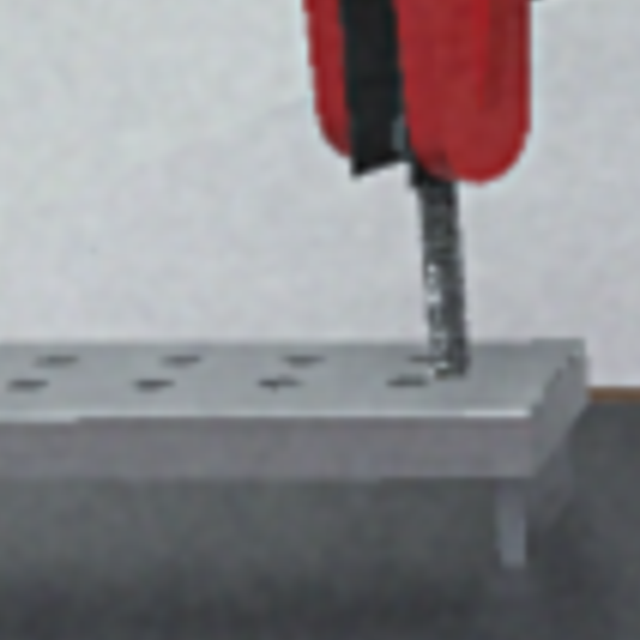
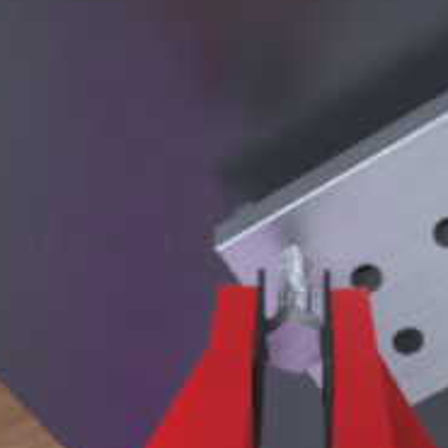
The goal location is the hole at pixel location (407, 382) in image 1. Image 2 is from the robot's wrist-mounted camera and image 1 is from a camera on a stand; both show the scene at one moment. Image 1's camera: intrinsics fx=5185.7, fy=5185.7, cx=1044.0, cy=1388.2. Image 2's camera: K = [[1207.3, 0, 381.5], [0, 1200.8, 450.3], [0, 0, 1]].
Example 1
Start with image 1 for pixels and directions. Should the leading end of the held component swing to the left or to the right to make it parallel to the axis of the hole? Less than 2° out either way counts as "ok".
ok
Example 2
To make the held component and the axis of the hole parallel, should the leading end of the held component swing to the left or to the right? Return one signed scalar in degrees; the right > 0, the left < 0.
-1
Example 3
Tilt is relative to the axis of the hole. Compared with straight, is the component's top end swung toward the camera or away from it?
The top end is swung toward the camera.
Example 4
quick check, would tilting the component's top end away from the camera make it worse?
no
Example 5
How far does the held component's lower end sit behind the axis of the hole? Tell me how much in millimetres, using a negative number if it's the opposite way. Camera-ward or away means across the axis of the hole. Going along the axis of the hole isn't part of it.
-11.6
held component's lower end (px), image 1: (450, 374)
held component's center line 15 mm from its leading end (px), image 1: (441, 245)
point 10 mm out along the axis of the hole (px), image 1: (402, 296)
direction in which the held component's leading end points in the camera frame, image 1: [0.02, 0.88, 0.48]
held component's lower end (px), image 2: (294, 260)
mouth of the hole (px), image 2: (366, 279)
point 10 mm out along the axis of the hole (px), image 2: (373, 310)
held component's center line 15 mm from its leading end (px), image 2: (294, 301)
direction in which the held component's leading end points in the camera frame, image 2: [-0.06, -0.53, 0.85]
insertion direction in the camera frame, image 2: [-0.12, -0.60, 0.79]
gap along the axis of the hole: 3.0 mm
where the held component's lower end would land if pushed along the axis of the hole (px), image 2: (293, 250)
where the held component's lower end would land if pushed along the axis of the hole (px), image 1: (452, 400)
